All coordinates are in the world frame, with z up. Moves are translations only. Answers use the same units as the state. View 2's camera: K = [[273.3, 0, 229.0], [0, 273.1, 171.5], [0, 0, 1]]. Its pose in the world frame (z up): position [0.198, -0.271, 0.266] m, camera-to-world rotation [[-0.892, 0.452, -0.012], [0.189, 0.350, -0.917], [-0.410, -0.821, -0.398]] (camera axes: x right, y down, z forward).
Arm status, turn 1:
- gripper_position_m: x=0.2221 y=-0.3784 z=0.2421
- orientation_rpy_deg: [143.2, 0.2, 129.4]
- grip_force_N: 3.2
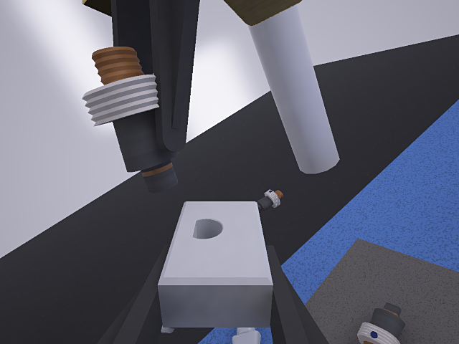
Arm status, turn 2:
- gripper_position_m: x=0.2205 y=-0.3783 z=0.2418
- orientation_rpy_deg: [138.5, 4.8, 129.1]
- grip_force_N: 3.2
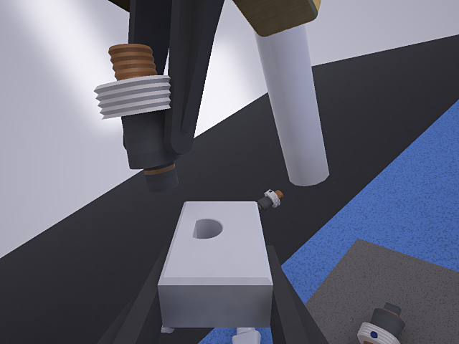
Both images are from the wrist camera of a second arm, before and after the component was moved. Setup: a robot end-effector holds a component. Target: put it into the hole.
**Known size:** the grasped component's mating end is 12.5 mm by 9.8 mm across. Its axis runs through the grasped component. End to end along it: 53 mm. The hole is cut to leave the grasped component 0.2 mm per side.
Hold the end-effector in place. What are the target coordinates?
x=0.2205 y=-0.3783 z=0.2418

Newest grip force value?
3.2 N
